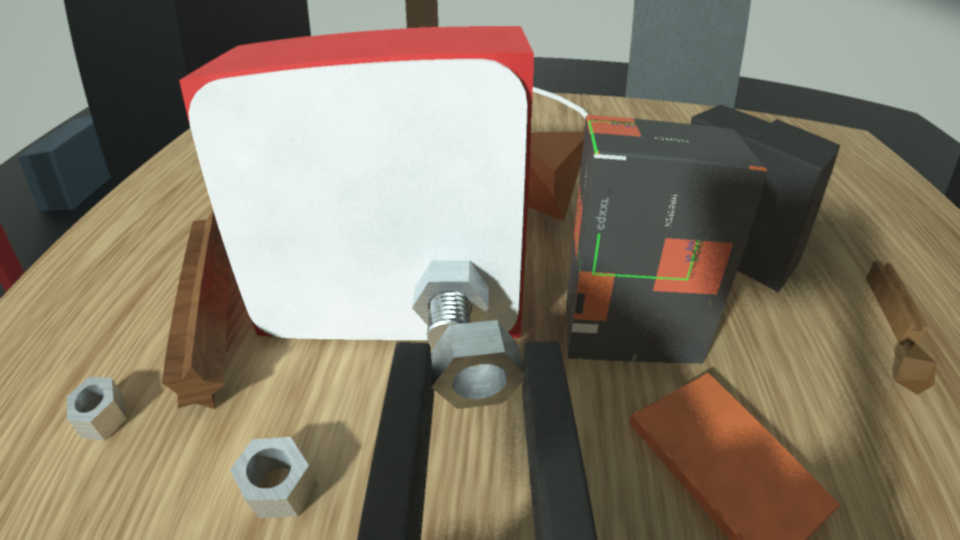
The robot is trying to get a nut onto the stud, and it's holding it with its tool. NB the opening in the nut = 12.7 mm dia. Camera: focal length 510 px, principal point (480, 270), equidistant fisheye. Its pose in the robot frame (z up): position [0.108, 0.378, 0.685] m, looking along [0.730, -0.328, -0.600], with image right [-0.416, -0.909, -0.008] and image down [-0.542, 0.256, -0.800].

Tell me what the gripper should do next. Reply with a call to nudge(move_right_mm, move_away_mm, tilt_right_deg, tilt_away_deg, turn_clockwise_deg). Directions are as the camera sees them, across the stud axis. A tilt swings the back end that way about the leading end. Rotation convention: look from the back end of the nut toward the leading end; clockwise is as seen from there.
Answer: nudge(-6.6, 7.7, -8, -2, 0)

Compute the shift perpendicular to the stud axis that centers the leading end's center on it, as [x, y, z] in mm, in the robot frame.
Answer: [2.9, 6.5, -7.3]

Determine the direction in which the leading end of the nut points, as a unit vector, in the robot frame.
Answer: [0.96, -0.28, 0.04]

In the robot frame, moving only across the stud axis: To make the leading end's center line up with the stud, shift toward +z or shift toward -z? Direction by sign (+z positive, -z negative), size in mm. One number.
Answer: -7.3

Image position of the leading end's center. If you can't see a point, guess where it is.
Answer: (473, 349)

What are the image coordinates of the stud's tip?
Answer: (448, 338)

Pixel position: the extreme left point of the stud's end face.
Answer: (426, 337)

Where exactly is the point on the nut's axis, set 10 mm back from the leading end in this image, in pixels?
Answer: (479, 381)

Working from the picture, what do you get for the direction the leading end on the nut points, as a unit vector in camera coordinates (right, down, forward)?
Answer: [-0.14, -0.62, 0.77]

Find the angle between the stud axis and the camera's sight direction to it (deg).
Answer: 45

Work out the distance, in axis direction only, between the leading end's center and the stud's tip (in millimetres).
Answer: 11.5

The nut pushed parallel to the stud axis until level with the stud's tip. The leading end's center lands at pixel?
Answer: (474, 317)
